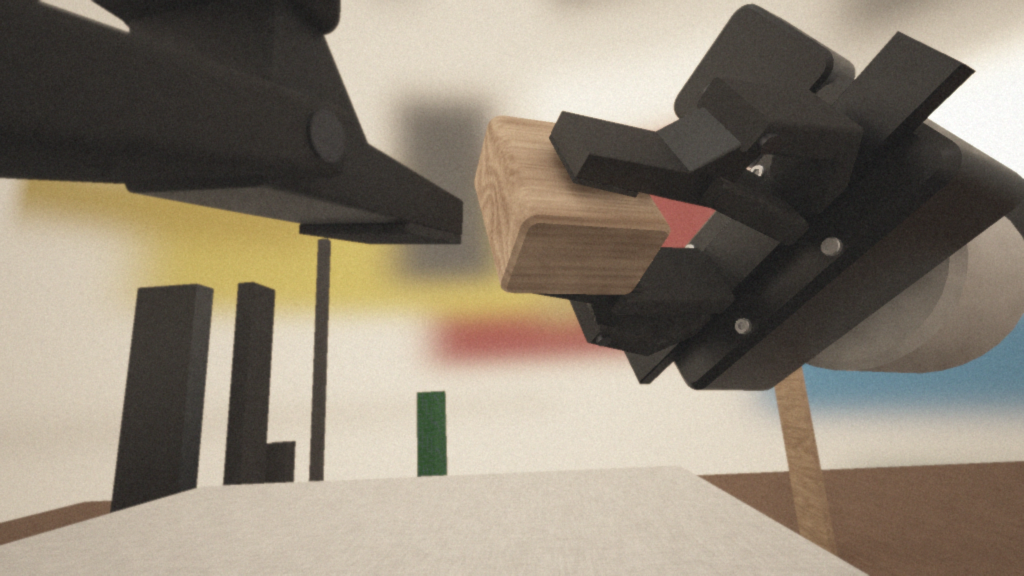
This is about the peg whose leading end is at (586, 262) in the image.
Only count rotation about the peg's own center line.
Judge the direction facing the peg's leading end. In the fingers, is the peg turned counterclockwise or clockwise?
counterclockwise
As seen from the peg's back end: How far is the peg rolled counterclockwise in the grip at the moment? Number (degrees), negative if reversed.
-9
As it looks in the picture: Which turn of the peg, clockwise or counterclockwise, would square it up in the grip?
clockwise
